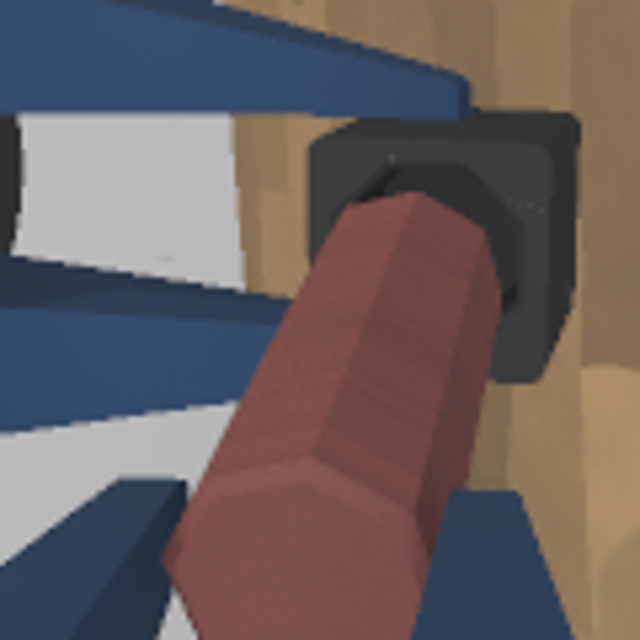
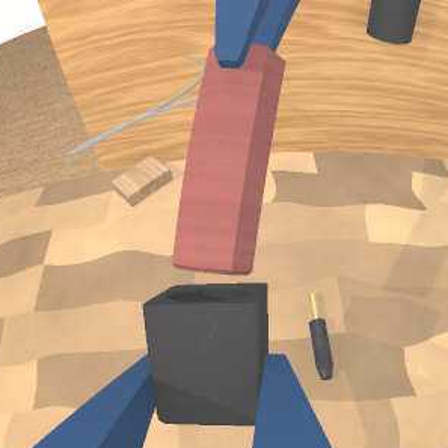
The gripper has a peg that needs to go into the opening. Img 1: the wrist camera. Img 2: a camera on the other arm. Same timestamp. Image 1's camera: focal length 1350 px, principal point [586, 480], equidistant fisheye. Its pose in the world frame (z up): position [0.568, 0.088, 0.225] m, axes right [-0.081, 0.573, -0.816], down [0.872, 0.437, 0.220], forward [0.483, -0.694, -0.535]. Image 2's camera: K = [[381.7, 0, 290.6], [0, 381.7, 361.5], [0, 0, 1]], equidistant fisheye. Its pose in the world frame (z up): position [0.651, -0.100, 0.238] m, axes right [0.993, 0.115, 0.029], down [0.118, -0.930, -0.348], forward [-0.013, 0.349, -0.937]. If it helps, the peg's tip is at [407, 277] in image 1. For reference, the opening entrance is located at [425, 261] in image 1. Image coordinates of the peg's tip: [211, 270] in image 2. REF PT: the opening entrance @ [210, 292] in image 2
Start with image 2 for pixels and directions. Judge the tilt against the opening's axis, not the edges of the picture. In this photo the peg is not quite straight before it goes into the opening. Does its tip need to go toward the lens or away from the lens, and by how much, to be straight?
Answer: Away from the lens, 3°

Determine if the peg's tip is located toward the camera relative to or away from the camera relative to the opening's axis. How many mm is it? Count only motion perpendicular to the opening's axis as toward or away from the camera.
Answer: 1.0 mm toward

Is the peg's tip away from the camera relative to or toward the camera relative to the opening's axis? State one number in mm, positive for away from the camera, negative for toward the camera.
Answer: -1.0

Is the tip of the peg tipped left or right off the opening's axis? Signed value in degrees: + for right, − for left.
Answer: -9
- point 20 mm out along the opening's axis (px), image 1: [386, 302]
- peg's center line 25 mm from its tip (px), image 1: [374, 370]
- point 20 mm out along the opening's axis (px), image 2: [207, 220]
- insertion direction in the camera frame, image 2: [0.00, 0.93, 0.35]
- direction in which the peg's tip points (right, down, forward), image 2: [-0.14, 0.95, 0.27]
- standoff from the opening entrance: 6.1 mm
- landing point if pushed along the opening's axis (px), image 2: [212, 292]
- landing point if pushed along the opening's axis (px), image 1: [418, 266]
